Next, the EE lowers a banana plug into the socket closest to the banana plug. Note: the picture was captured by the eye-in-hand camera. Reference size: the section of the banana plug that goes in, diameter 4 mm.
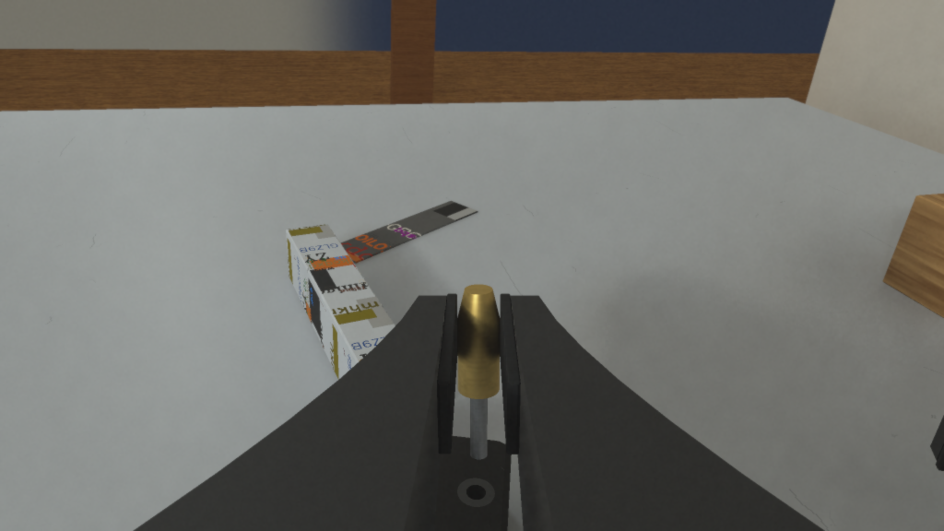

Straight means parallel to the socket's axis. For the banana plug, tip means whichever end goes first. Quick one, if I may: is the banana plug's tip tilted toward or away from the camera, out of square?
Toward
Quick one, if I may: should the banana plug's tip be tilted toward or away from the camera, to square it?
Away
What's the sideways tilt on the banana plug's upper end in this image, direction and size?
Left, 4°
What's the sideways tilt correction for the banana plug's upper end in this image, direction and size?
Right, 4°
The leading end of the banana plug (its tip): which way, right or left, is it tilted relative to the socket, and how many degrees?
Right, 4°
